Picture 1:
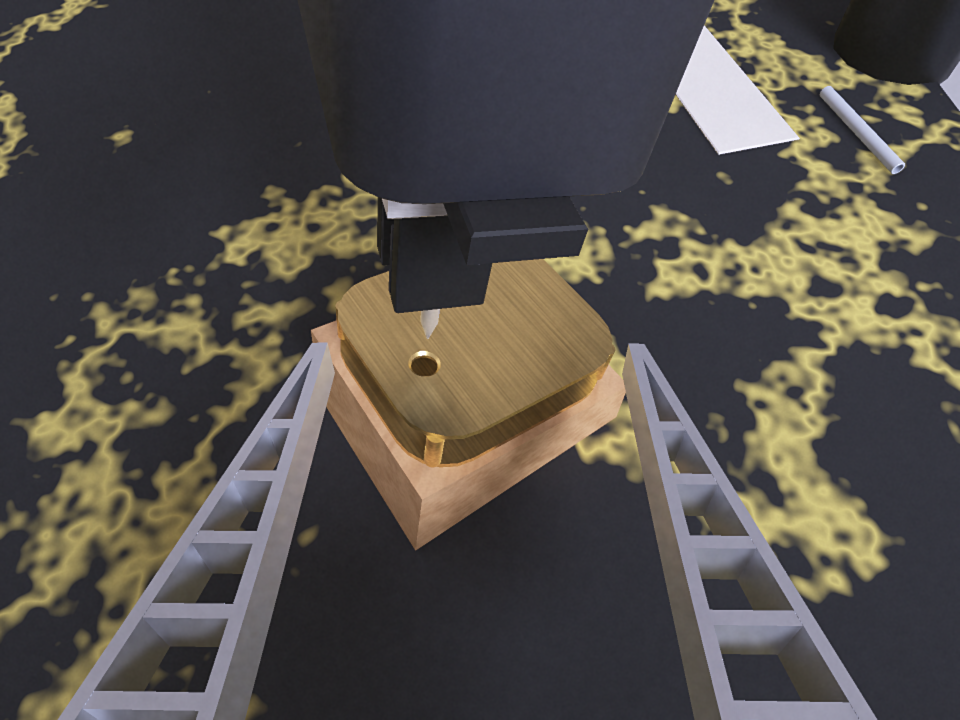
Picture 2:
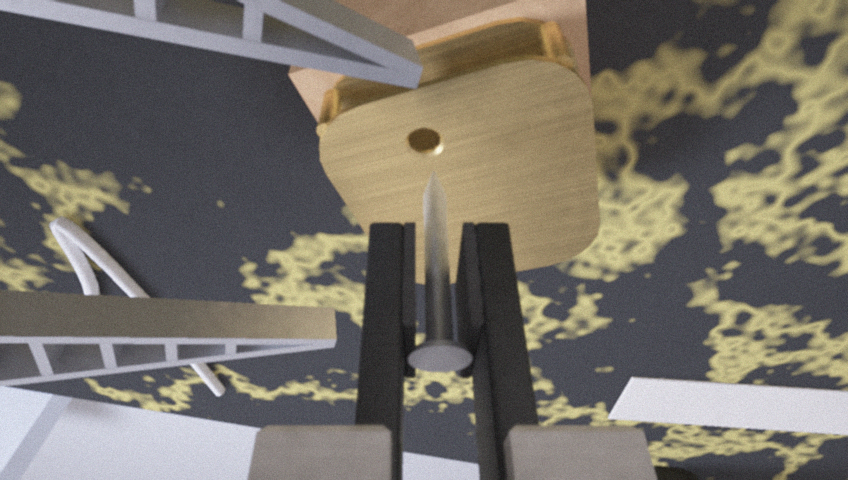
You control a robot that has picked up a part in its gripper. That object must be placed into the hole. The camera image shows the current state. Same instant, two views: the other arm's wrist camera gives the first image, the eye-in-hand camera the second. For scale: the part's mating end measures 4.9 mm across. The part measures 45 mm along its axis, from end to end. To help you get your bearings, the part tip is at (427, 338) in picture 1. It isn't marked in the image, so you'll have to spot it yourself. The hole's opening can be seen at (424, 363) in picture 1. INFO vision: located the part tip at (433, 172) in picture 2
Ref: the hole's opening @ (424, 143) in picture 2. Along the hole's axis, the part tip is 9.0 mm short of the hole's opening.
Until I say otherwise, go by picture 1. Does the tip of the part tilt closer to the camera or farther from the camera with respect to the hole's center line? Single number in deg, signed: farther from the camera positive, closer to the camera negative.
0
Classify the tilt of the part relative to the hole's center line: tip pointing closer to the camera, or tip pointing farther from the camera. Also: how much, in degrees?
0 degrees
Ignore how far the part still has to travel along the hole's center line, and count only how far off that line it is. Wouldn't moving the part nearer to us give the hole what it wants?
Yes
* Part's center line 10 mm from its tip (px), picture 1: (430, 313)
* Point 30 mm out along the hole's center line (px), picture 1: (432, 289)
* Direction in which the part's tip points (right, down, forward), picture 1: [-0.13, 0.61, 0.78]
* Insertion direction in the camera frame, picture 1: [-0.13, 0.61, 0.78]
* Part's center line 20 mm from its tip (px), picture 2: (436, 242)
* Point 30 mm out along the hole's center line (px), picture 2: (426, 244)
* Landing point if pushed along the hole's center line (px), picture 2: (433, 145)
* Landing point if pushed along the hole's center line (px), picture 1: (425, 358)
